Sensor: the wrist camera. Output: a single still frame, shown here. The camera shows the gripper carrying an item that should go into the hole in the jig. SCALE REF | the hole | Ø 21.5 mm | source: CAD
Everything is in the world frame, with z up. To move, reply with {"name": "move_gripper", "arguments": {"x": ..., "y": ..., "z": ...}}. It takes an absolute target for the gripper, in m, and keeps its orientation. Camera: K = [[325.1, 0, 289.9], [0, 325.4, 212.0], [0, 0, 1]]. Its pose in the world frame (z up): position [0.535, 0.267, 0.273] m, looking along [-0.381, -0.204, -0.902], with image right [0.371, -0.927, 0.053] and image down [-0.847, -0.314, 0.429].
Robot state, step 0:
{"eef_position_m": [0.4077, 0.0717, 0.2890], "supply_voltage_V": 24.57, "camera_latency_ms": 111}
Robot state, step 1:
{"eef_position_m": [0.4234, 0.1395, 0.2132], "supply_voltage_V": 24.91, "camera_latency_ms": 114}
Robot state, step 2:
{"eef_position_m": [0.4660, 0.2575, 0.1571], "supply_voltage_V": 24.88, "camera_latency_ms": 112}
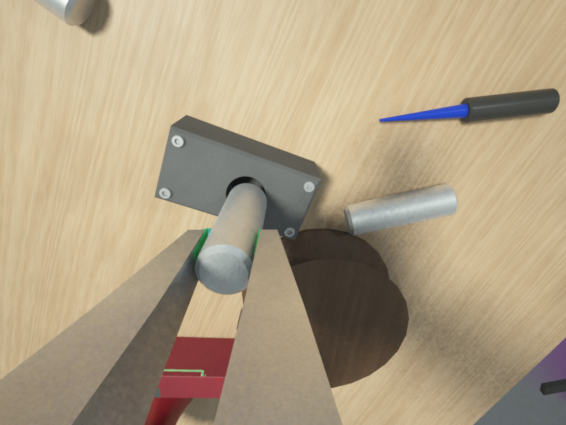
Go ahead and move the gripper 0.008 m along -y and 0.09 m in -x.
{"name": "move_gripper", "arguments": {"x": 0.3760, "y": 0.2495, "z": 0.1571}}

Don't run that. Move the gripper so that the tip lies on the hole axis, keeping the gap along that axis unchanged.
{"name": "move_gripper", "arguments": {"x": 0.4678, "y": 0.2593, "z": 0.1571}}

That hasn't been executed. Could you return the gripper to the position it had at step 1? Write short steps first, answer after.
Now at [0.4660, 0.2575, 0.1571]
Move by [-0.0426, -0.1180, 0.0561]
x: 0.4660 - 0.0426 = 0.4234
y: 0.2575 - 0.1180 = 0.1395
z: 0.1571 + 0.0561 = 0.2132
So: {"name": "move_gripper", "arguments": {"x": 0.4234, "y": 0.1395, "z": 0.2132}}
